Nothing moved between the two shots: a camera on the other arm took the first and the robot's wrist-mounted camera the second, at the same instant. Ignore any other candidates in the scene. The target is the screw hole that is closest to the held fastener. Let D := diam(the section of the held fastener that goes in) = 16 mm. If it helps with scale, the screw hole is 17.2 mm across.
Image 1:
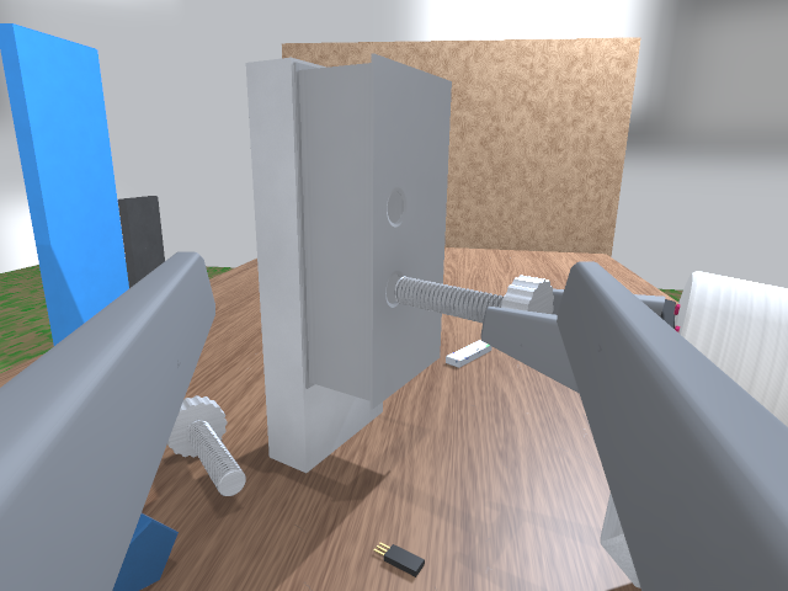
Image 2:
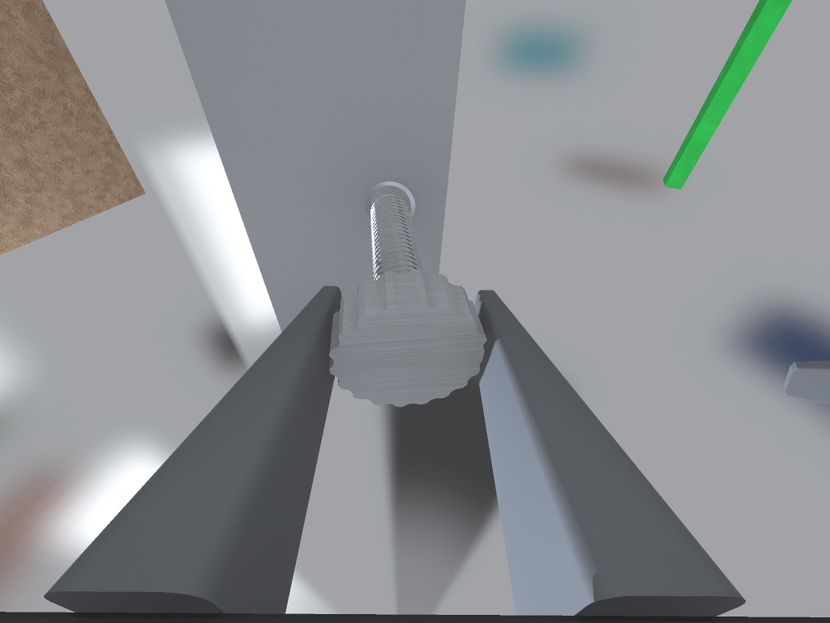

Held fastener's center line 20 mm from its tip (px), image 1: (431, 296)
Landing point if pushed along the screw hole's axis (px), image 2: (390, 206)
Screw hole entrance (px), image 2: (390, 206)
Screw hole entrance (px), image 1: (395, 289)
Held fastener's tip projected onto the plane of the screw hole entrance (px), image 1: (395, 288)

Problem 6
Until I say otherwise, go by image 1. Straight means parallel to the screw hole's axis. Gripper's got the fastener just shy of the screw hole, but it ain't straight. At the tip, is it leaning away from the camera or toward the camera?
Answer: Away

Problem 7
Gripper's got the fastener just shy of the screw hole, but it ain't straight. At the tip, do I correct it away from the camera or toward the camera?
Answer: Toward
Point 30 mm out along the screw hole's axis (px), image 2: (386, 244)
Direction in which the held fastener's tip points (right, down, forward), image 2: [-0.12, -0.68, 0.72]
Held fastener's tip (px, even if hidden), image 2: (389, 211)

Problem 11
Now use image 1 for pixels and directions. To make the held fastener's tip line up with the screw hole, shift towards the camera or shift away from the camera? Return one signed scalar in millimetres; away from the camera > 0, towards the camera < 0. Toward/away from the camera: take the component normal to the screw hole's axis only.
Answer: -0.1
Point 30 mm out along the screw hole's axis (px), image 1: (443, 297)
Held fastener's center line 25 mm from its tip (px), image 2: (393, 243)
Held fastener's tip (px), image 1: (401, 289)
